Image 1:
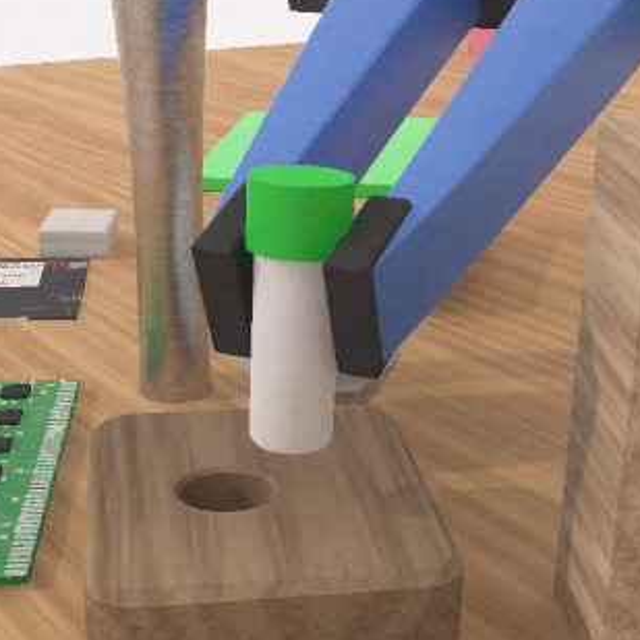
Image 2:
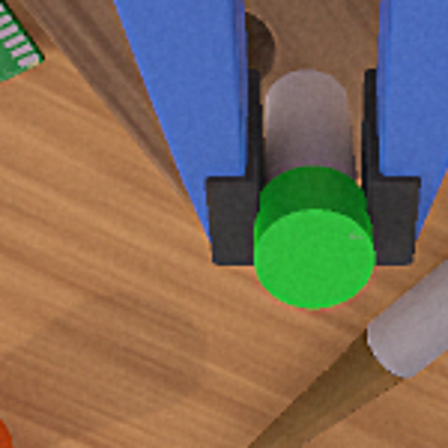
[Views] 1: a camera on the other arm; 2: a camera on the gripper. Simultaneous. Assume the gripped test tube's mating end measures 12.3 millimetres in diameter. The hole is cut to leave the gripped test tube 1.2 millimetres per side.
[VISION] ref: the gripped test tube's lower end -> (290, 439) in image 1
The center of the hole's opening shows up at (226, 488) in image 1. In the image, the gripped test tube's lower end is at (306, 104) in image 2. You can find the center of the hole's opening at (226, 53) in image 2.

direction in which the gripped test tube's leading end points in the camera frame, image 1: [-0.06, 0.91, 0.40]
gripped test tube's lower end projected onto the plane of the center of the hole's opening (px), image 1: (290, 508)
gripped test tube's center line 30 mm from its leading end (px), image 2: (312, 219)

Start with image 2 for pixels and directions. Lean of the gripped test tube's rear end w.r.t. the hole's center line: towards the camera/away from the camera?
towards
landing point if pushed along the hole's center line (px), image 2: (306, 64)
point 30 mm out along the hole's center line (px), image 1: (222, 304)
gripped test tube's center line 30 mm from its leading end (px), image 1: (298, 240)

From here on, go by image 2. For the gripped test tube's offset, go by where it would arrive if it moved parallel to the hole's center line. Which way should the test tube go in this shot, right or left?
It should go left.

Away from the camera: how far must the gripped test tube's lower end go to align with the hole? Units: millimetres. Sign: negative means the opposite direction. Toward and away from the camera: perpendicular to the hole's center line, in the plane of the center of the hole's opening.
-1.3

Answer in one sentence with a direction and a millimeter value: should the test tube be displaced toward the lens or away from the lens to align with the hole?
It should be displaced 1.3 mm toward the lens.
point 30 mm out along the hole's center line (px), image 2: (216, 164)

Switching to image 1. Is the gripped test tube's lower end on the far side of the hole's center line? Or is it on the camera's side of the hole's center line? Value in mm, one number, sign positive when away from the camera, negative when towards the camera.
-7.2

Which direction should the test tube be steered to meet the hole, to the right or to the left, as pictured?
It should be steered to the left.
